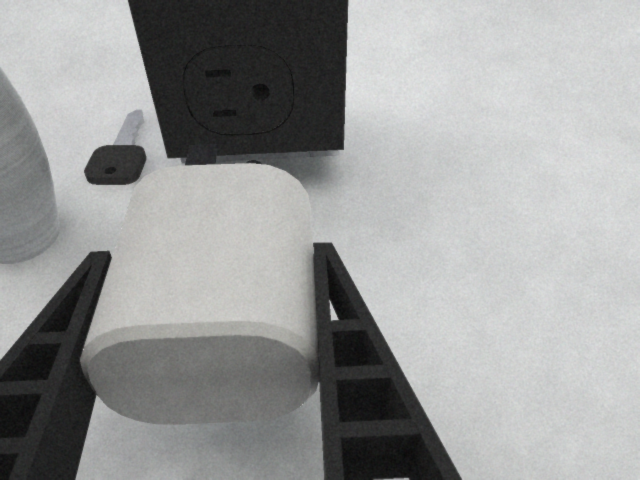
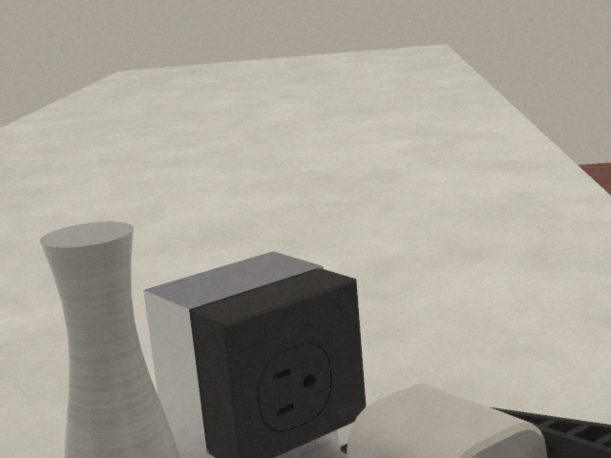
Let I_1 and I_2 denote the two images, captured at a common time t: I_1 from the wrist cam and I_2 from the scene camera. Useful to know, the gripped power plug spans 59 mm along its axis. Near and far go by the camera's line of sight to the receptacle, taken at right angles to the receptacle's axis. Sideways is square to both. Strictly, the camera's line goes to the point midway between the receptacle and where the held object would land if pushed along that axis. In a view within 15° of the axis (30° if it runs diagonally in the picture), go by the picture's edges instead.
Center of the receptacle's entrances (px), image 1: (239, 93)
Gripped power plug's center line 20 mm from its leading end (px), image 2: (402, 440)
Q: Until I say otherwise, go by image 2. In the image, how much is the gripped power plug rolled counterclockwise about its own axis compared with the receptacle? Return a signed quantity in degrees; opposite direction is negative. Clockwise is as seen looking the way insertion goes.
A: 0
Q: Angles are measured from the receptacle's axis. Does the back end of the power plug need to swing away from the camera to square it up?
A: Yes
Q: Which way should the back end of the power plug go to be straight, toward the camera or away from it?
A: Away from the camera, by 2°.
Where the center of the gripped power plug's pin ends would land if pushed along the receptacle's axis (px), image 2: (292, 388)
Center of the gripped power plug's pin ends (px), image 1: (229, 167)
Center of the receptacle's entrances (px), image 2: (295, 387)
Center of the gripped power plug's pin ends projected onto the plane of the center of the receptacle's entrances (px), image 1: (234, 93)
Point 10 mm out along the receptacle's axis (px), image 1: (238, 112)
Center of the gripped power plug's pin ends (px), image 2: (358, 420)
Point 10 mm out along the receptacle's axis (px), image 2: (314, 396)
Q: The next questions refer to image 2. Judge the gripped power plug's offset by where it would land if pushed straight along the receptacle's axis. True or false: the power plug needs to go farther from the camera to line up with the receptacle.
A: True
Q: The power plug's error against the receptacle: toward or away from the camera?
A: Toward
